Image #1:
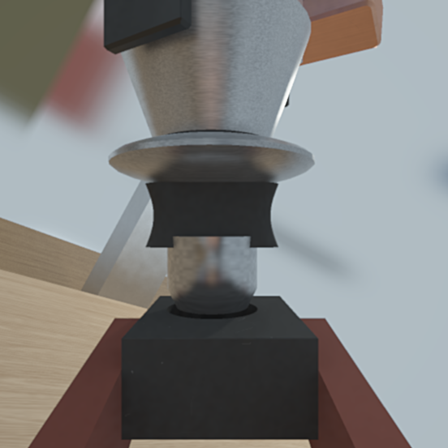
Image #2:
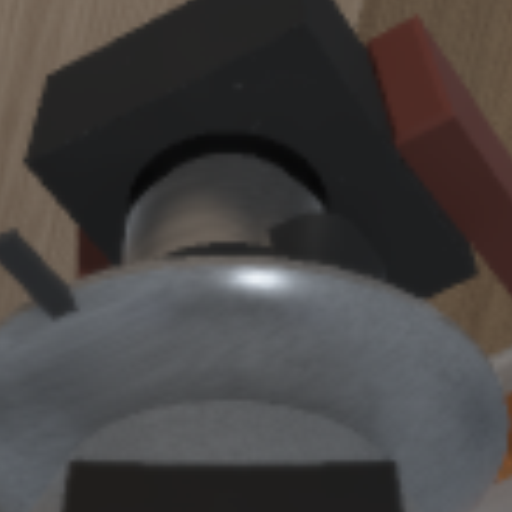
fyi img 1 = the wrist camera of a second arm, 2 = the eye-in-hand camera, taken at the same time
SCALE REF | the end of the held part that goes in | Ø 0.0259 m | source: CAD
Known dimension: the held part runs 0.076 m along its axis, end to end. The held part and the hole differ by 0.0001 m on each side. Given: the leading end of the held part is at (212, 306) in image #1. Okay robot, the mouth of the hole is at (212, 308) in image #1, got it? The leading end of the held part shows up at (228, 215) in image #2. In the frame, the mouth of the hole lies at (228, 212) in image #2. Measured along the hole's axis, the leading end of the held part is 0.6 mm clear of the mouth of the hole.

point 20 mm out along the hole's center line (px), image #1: (212, 238)
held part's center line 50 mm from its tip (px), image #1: (212, 132)
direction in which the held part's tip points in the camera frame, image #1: [0.00, 1.00, 0.01]
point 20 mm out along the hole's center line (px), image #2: (227, 319)
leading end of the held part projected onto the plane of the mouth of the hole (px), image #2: (228, 212)
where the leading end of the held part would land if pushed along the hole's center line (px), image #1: (212, 308)
